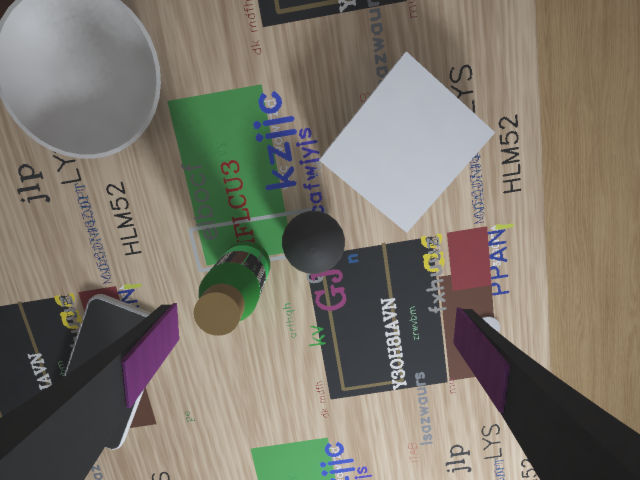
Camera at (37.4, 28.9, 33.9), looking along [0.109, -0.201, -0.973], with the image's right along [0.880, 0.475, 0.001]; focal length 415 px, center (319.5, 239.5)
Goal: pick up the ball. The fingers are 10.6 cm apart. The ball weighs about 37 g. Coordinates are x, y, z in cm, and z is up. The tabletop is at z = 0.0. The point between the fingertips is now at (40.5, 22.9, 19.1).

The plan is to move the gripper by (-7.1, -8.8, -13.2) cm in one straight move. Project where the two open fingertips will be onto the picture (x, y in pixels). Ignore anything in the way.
(98, 300) and (246, 302)

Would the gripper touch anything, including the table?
Yes

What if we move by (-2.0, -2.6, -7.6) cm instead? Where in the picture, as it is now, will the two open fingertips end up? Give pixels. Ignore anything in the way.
(171, 286) and (357, 289)

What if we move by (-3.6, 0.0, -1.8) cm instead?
(112, 265) and (367, 268)

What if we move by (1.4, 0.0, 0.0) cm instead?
(210, 336) and (484, 340)

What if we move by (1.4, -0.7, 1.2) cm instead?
(194, 367) and (487, 371)
